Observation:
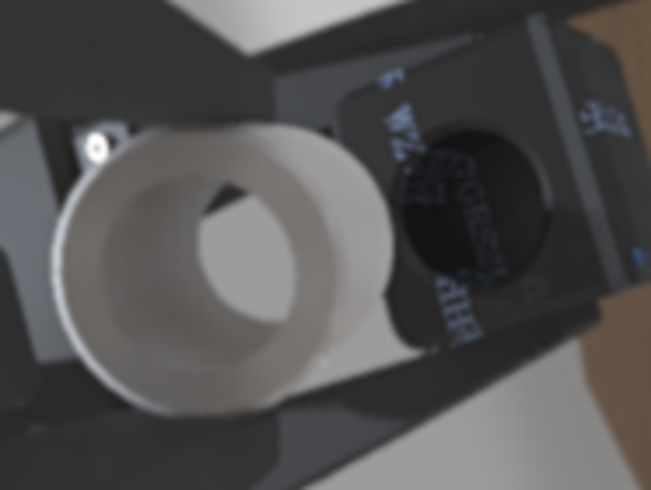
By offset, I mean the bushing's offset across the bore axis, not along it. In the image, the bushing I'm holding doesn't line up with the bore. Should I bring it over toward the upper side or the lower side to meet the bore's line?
upper

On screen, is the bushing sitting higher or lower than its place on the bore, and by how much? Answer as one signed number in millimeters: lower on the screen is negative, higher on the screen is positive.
-3.8 mm

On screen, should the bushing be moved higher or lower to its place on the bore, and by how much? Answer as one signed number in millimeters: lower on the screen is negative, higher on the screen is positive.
+3.8 mm

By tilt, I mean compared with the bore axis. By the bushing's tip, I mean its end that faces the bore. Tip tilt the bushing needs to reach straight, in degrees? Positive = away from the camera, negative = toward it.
-18°

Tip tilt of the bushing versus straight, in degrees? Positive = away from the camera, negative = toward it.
+18°

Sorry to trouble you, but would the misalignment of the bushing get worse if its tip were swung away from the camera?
Yes

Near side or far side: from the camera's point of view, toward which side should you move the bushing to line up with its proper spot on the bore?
Far side

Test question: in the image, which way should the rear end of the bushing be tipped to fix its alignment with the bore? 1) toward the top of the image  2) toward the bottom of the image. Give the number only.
1

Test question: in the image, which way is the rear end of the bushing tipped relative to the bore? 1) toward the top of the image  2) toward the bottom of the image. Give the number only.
2
